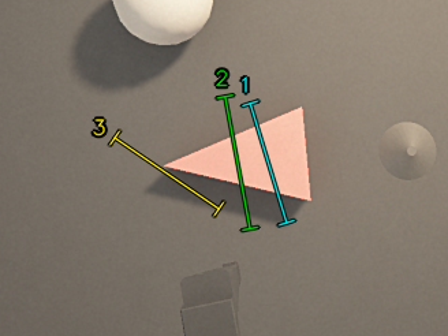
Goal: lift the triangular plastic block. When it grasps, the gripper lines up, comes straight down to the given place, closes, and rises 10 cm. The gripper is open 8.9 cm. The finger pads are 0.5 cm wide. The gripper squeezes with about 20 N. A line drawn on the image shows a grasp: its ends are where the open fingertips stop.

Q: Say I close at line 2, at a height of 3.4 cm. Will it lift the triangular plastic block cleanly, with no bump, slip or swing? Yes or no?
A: No
